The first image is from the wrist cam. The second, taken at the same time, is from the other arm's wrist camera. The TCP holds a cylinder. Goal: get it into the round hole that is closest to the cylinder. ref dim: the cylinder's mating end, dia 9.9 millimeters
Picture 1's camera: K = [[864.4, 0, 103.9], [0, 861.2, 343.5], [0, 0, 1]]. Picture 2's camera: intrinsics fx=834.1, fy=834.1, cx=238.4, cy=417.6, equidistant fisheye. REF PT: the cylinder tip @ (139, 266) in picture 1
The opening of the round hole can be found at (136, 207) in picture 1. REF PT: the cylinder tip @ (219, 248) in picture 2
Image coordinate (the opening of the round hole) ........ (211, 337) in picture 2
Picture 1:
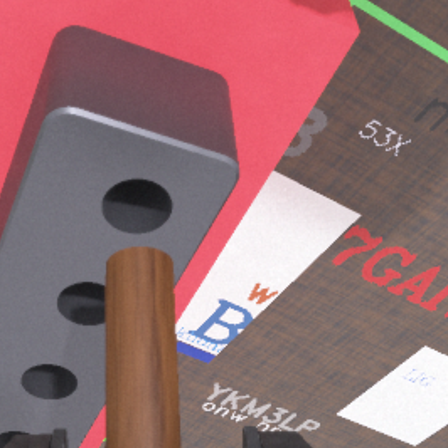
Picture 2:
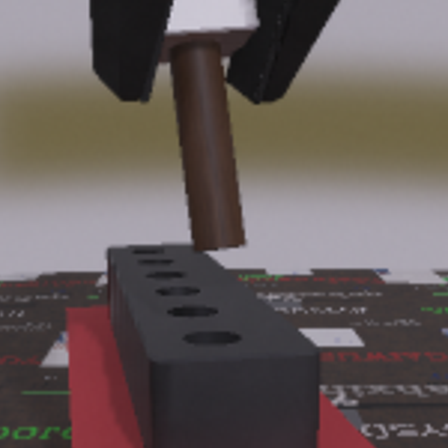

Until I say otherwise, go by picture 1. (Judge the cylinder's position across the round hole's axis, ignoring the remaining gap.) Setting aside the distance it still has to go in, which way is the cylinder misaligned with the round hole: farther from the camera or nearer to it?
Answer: Nearer
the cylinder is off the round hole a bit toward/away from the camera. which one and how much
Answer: toward, 3.7 mm
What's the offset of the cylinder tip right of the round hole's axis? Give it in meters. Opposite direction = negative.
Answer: 0.0004
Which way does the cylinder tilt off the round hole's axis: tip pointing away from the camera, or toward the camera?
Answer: toward
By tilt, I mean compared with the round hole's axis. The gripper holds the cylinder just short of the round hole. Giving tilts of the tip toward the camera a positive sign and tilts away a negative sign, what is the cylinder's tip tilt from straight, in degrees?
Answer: +12°
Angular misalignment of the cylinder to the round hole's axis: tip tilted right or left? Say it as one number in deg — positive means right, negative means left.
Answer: -1
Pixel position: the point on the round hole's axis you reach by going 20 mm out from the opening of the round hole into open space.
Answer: (137, 294)
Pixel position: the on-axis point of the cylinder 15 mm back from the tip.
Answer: (141, 356)
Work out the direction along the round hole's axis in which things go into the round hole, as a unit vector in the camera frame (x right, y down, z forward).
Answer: [0.02, -0.75, 0.66]
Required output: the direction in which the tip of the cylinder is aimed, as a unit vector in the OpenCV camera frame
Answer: [0.00, -0.87, 0.49]
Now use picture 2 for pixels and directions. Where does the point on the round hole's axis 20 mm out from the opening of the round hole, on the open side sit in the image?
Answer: (211, 235)
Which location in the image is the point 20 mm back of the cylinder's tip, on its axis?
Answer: (206, 143)
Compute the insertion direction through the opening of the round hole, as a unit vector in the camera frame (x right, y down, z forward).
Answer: [0.00, 0.94, 0.34]
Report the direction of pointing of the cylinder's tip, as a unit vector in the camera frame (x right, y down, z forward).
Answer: [0.12, 0.98, 0.17]
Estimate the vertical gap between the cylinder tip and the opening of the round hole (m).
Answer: 0.0179 m
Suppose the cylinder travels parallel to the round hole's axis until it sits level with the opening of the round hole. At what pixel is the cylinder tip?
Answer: (220, 342)
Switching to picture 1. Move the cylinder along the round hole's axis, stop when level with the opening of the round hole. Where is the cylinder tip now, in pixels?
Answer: (139, 189)
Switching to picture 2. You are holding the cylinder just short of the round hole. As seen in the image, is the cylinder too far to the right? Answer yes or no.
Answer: Yes
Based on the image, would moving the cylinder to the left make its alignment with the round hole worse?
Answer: No
